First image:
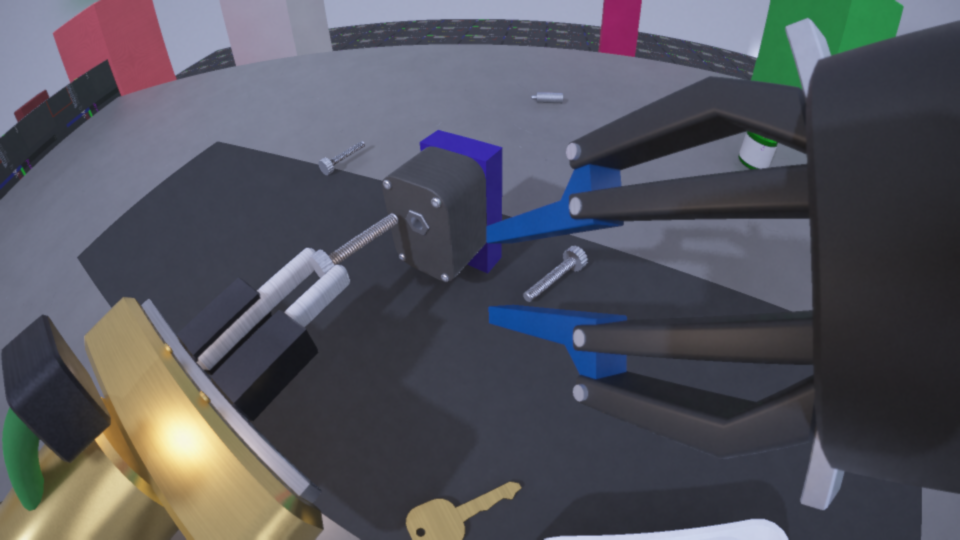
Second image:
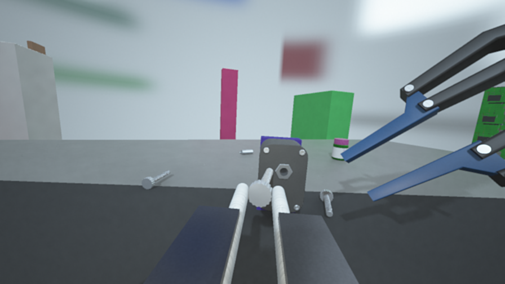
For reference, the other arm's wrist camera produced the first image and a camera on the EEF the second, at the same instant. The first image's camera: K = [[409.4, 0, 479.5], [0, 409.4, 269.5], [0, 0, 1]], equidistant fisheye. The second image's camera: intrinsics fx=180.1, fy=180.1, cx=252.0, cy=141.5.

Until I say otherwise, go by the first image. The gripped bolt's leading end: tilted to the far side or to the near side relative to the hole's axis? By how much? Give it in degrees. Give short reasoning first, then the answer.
If it were straight, the gripped bolt would be seen about 59° from end-on
It's seen about 65° from end-on
Its back end leans 65 - 59 = 6° to the far side, so its leading end points to the near side
Answer: Near side, 6°
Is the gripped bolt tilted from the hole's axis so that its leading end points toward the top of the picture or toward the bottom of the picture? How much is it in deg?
Down, 7°
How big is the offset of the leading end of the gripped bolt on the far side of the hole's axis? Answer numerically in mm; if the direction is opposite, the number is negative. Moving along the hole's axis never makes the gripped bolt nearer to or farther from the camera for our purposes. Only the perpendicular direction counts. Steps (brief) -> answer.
The first image: leading end at (394, 218), hole at (416, 223)
The second image: leading end at (269, 171), hole at (283, 171)
Let g be the gap along the axis, d the offset away from the first image's camera, and s the offset downward in the first image
s ≈ -8.8 mm
In the first image it looks 6.2 mm out along the axis: 0.84 g + 0.55 d + 0.01 s = 6.2
In the second image it looks -10.8 mm across the axis (right is positive): -0.9 d + 0.44 s = -10.8
Solving: g = 2.4 mm, d = 7.7 mm
Answer: 7.7
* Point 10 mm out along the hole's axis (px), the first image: (403, 235)
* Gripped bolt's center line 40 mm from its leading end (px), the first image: (327, 263)
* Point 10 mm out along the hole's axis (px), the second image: (285, 176)
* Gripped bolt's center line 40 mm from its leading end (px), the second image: (260, 191)
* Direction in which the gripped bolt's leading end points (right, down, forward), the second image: [0.22, -0.14, 0.96]
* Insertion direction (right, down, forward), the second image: [0.07, -0.16, 0.99]
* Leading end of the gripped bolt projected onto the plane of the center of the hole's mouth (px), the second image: (269, 170)
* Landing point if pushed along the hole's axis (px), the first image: (398, 215)
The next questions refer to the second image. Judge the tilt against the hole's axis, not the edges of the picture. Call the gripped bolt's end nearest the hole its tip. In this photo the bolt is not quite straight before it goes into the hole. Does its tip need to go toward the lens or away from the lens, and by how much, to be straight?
Toward the lens, 3°
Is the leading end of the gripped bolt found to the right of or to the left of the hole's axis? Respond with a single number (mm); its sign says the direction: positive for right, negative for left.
-11.2
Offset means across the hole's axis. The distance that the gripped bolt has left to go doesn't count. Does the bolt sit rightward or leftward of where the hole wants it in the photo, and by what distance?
Leftward, 11.2 mm
